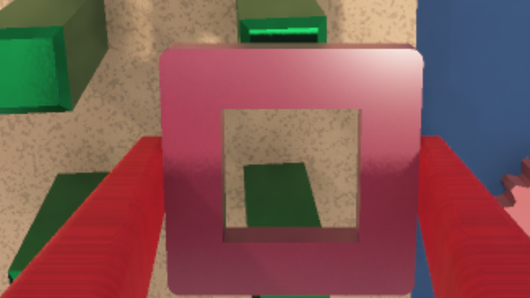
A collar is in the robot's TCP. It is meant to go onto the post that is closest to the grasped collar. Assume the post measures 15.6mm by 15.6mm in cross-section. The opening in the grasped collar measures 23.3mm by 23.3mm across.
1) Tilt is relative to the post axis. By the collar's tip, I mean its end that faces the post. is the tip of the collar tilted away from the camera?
yes
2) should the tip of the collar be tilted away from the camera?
no
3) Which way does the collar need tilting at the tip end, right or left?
Left
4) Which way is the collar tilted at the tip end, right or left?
Right
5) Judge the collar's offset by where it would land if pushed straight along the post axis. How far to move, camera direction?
15.8 mm toward the camera.
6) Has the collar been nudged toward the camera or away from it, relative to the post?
Away from it
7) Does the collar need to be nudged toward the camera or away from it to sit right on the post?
Toward it
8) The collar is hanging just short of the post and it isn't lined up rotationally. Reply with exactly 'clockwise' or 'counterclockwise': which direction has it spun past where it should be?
clockwise
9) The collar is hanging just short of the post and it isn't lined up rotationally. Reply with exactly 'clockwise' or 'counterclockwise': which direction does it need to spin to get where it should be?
counterclockwise
